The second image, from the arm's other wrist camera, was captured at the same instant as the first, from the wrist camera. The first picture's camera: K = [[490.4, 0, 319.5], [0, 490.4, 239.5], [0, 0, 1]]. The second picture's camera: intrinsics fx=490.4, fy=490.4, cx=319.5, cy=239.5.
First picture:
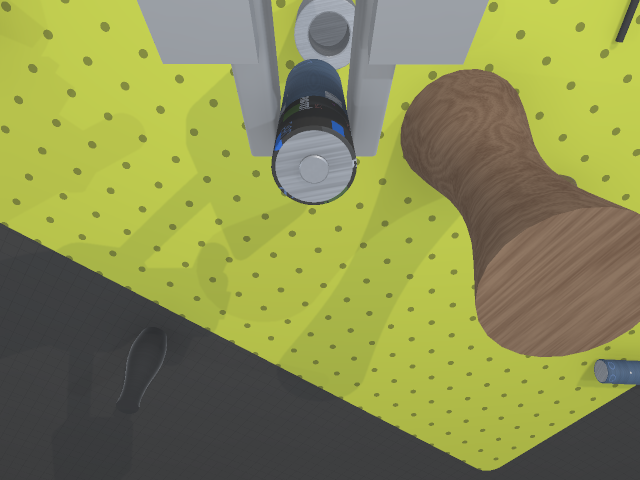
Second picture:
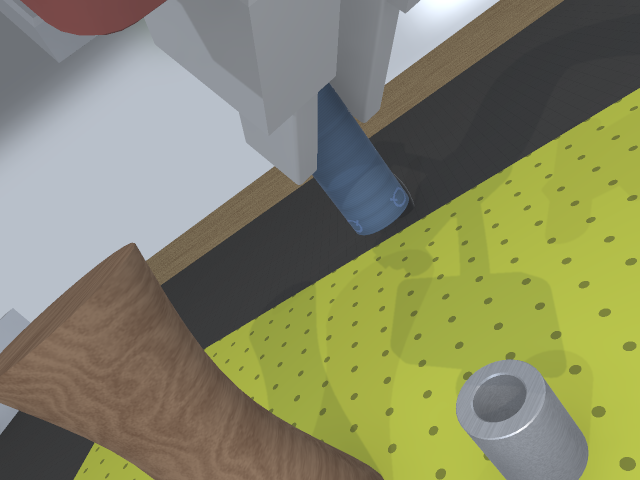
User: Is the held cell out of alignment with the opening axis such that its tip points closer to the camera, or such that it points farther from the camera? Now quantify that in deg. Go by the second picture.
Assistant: 1.5° farther
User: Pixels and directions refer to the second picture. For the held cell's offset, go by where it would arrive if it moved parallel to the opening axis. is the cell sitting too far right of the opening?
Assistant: yes
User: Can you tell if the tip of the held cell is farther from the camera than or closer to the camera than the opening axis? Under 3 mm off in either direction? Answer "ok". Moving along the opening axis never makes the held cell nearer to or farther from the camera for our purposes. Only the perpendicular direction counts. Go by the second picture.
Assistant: farther
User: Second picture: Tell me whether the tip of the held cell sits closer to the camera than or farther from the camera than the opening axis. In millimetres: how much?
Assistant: 4.7 mm farther
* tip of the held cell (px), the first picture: [313, 87]
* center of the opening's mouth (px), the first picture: [329, 35]
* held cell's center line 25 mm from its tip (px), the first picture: [313, 111]
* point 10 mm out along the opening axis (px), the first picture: [329, 39]
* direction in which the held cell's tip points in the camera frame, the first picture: [-0.01, -0.53, 0.85]
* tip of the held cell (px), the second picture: [382, 214]
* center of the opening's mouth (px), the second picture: [497, 396]
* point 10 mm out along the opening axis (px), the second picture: [483, 377]
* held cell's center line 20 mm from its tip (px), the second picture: [343, 161]
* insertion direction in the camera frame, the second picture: [0.60, 0.72, 0.34]
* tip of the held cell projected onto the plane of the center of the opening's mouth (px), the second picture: [505, 378]
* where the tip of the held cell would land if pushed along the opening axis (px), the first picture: [313, 39]
